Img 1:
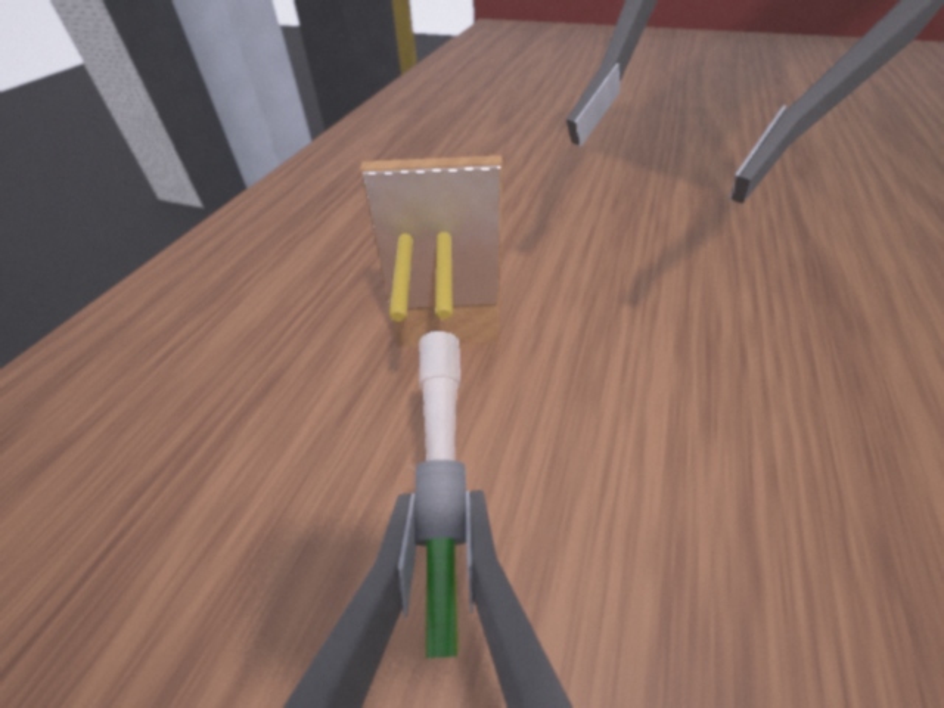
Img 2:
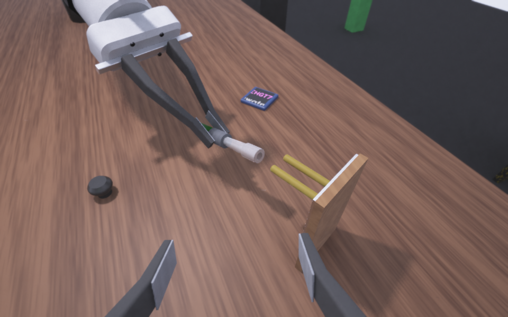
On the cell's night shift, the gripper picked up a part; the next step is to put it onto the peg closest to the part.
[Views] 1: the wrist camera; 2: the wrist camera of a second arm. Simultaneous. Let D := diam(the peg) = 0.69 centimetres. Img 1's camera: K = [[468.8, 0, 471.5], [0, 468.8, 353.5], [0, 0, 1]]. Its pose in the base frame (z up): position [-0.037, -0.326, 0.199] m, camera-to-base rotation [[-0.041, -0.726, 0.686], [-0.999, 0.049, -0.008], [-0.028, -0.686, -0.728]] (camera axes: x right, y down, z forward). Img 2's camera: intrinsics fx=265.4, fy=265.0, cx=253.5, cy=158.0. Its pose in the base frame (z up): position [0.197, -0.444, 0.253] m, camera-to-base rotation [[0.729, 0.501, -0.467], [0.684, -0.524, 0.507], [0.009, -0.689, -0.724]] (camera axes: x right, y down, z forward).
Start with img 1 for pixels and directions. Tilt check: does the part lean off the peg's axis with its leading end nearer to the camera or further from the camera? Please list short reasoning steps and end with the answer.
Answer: If it were straight, the part would be seen about 45° from end-on
It's seen about 58° from end-on
Its back end leans 58 - 45 = 13° further from the camera, so its leading end points nearer to the camera
Final answer: Nearer

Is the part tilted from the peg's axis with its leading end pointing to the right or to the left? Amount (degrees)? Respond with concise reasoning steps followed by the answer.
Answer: Leading end at (439, 342)
50 mm back along its center line: (440, 476)
If it were straight, that would be at (438, 462)
The difference has a component of 2.7 px to the right
At about 3.29 px/mm, that's 2.7 / 3.29 = 0.8 mm
Its back end leans asin(0.8 / 50) = 1° that way, so its leading end points to the left
Final answer: 1 deg left
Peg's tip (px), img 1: (444, 314)
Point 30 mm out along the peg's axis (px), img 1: (444, 371)
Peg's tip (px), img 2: (272, 167)
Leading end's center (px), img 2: (259, 156)
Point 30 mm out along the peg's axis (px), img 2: (247, 151)
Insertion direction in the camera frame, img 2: [0.73, 0.50, -0.47]
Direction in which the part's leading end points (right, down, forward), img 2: [0.71, 0.34, -0.62]
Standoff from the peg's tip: 16.8 mm
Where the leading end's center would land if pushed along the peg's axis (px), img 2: (273, 165)
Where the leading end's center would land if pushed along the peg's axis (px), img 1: (439, 311)

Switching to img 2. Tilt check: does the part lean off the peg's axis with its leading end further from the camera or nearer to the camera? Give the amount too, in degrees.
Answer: 10 deg nearer

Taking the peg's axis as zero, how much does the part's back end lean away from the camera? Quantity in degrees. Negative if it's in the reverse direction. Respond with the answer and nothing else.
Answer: 10
